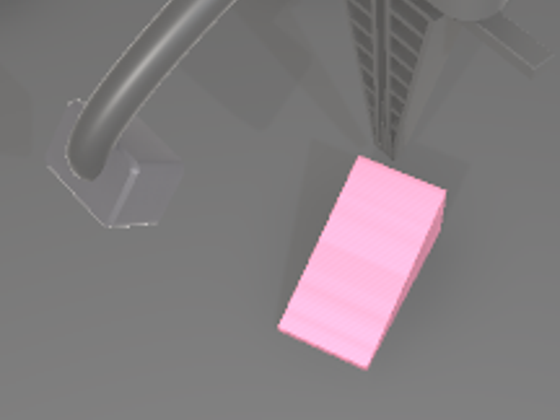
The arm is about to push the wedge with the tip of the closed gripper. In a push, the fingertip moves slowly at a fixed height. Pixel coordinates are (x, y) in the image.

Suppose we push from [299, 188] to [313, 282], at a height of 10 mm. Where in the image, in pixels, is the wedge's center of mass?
[373, 247]

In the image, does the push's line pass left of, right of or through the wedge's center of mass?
Left of it

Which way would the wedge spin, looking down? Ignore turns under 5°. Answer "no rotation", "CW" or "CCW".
CCW
